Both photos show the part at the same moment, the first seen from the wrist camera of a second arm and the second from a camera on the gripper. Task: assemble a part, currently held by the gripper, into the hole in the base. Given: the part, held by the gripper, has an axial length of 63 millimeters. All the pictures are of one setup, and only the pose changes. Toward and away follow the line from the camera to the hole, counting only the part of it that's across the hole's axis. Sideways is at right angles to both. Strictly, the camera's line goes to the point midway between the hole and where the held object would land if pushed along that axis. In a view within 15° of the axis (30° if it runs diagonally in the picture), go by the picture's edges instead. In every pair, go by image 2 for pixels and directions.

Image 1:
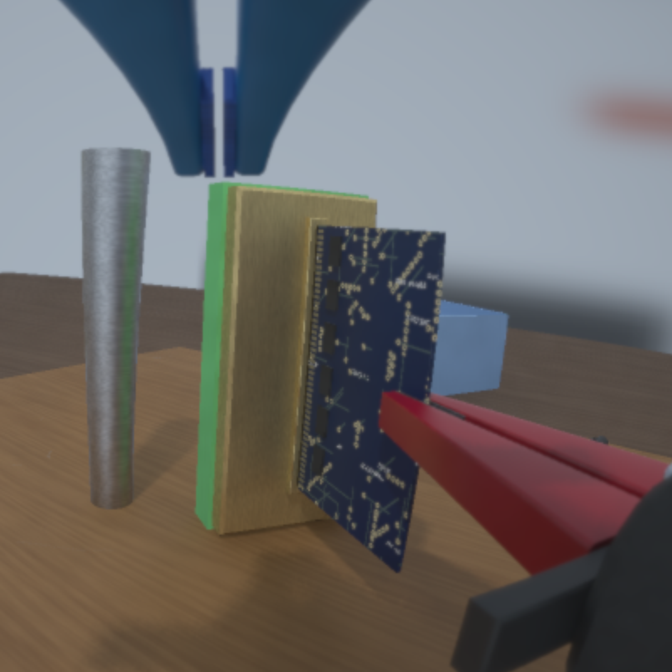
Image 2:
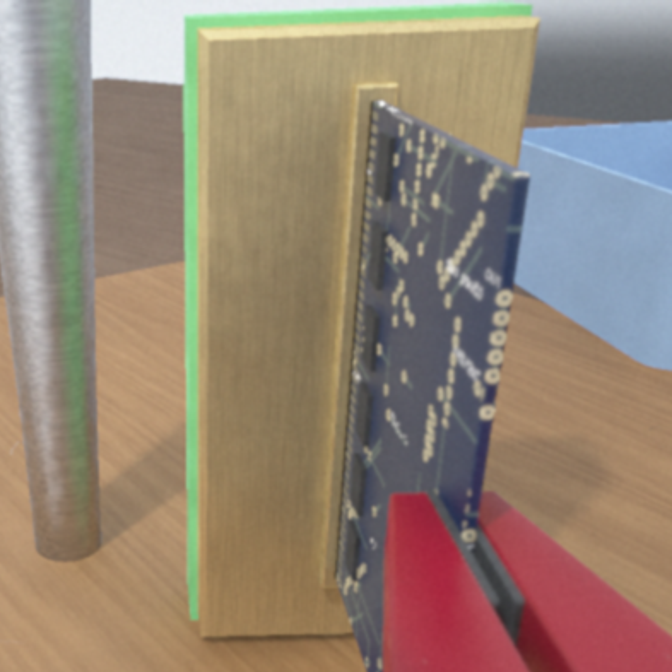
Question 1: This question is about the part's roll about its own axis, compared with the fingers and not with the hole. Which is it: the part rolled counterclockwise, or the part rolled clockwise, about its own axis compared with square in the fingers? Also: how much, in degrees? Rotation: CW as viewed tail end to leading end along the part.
0°
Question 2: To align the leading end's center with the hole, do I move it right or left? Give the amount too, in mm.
0 mm
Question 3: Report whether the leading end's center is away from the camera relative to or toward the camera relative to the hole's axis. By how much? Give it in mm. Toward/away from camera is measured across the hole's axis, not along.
0 mm
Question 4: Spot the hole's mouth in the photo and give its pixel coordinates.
(355, 368)
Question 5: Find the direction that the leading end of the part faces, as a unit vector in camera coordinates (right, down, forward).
[0.01, -0.44, 0.90]

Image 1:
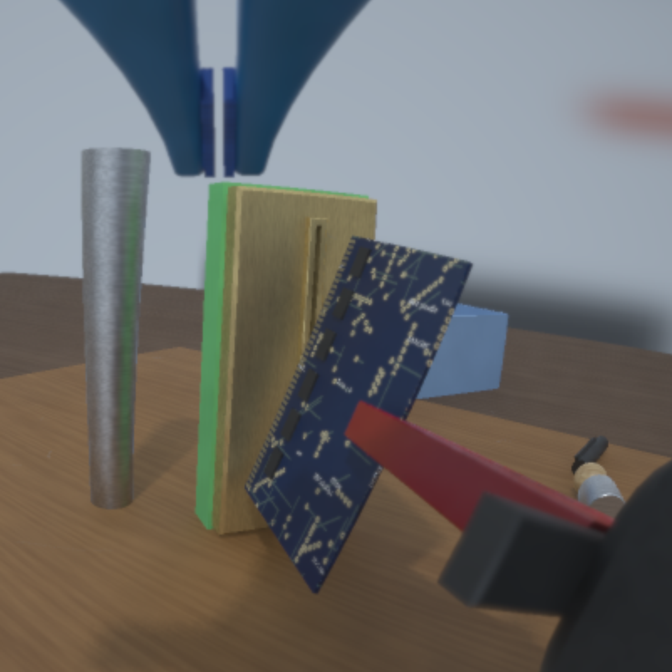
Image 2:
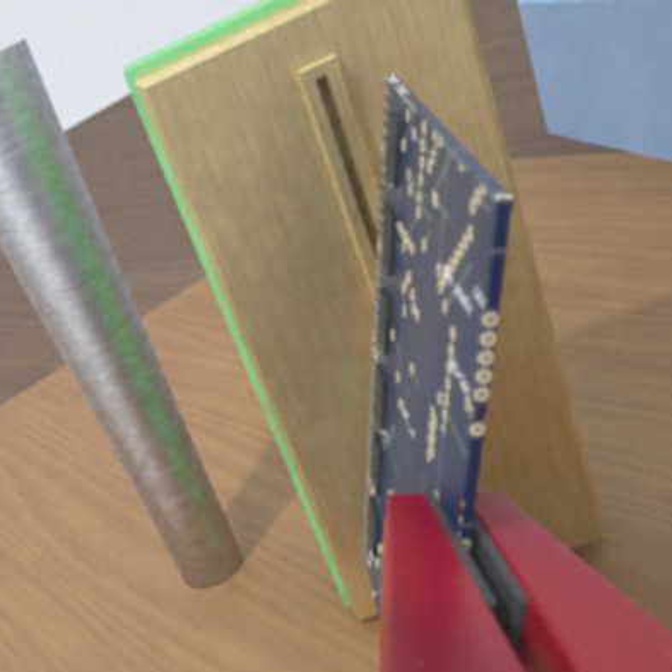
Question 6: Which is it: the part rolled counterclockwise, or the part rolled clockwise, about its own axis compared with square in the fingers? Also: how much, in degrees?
3° counterclockwise
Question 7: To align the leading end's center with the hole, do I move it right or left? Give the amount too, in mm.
6 mm right
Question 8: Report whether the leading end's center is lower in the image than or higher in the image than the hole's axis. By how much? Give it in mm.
3 mm lower
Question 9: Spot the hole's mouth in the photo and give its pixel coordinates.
(403, 325)
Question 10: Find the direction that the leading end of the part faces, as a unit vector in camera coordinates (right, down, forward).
[0.06, -0.52, 0.85]

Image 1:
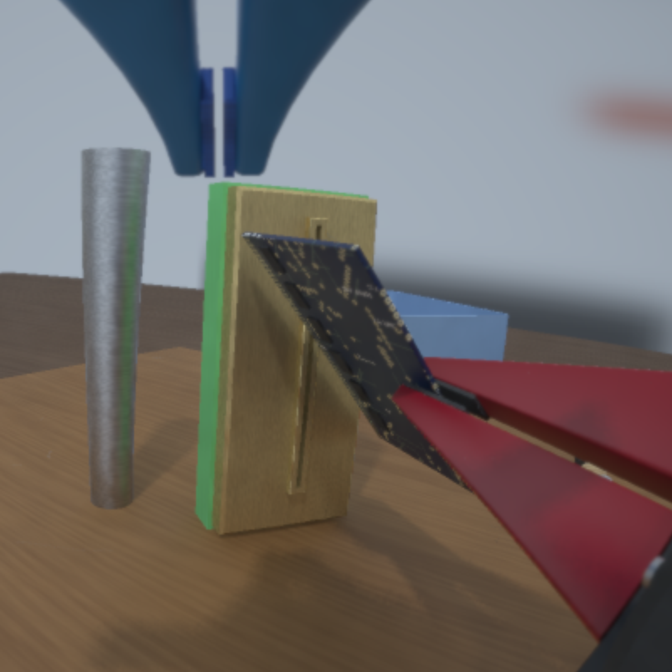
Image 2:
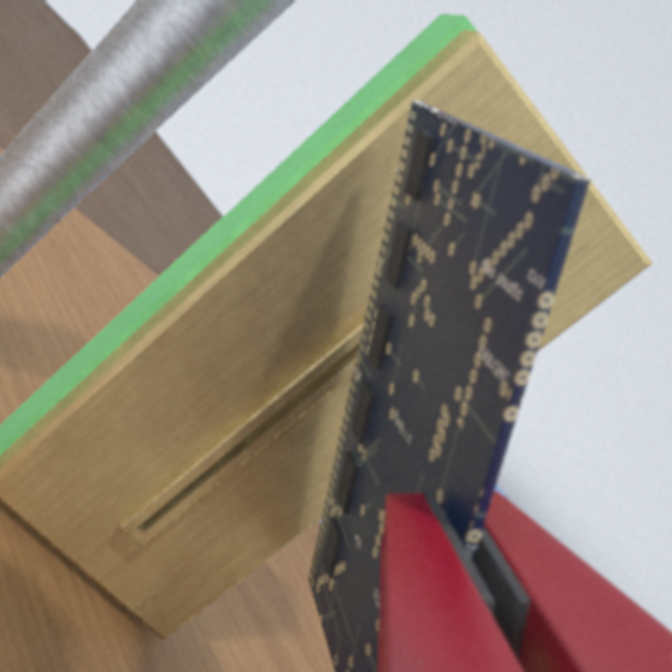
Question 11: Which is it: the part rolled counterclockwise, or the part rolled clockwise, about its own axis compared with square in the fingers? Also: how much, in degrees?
7° clockwise
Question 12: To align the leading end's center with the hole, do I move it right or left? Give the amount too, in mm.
7 mm left
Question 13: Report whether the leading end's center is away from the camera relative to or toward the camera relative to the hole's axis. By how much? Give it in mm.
0 mm
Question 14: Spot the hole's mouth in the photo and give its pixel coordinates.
(319, 382)
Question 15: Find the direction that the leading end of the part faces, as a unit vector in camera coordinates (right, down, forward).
[0.01, -0.44, 0.90]

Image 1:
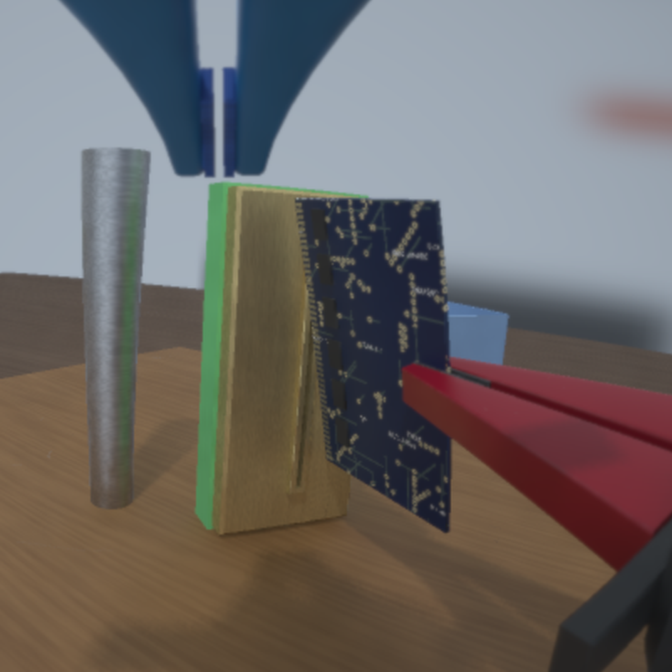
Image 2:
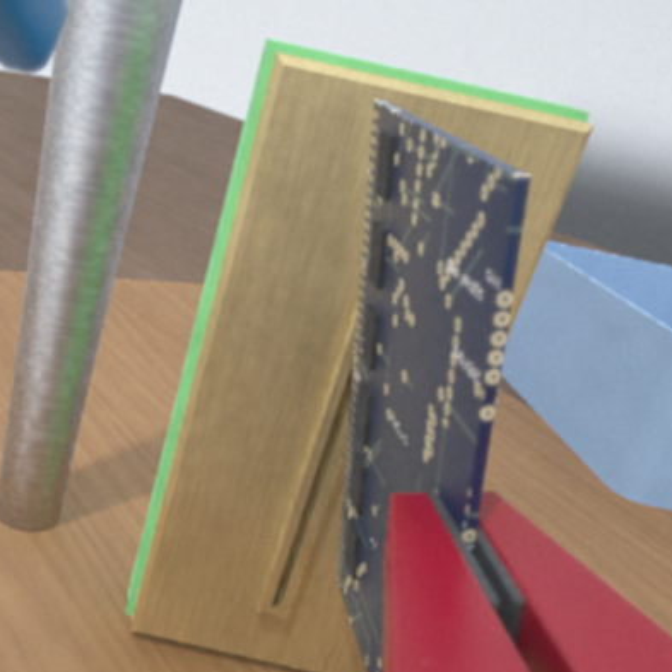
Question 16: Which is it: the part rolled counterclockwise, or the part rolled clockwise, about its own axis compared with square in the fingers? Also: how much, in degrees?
0°
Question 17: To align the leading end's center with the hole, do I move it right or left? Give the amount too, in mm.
5 mm left
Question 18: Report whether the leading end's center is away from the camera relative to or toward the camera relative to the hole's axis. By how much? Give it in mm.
8 mm toward
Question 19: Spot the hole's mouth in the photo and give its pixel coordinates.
(341, 409)
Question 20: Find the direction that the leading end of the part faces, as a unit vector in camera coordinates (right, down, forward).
[0.01, -0.44, 0.90]

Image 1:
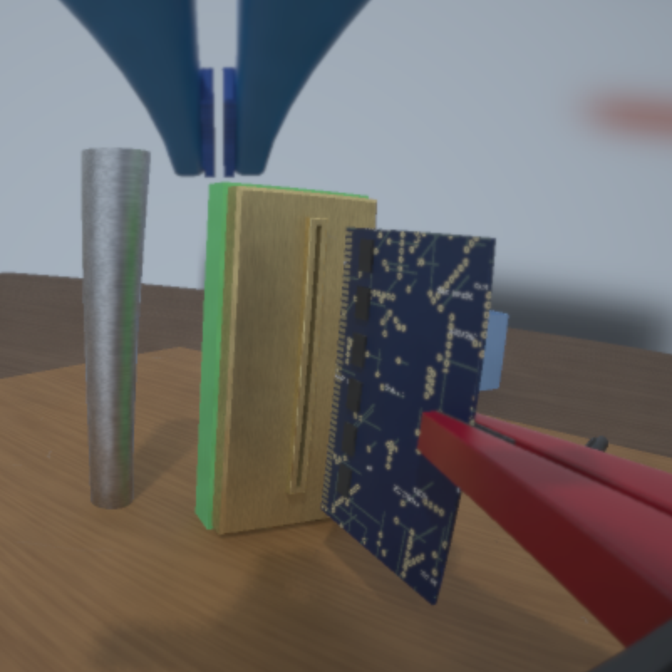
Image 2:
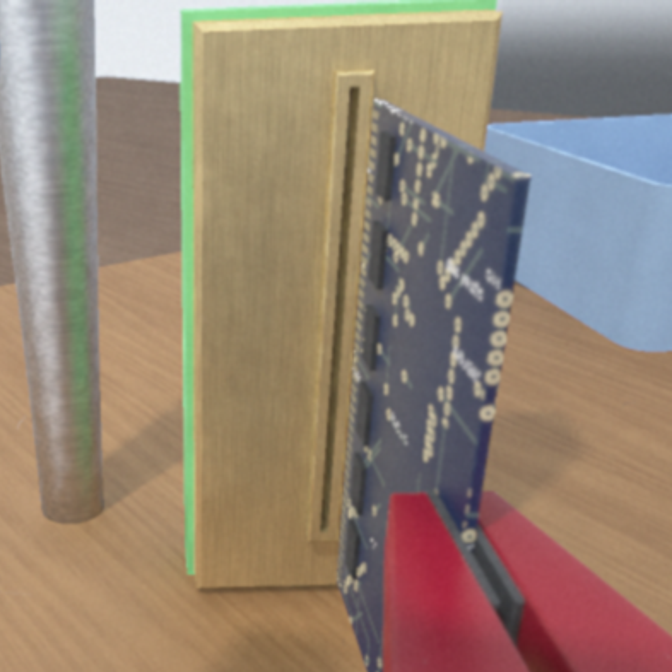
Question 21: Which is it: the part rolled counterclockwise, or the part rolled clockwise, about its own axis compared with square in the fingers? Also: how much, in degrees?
0°
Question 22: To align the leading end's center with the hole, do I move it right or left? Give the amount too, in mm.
0 mm
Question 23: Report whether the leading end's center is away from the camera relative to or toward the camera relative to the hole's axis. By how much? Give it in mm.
0 mm
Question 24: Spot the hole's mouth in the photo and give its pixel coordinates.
(337, 334)
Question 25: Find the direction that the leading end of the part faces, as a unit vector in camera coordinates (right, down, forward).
[0.01, -0.44, 0.90]
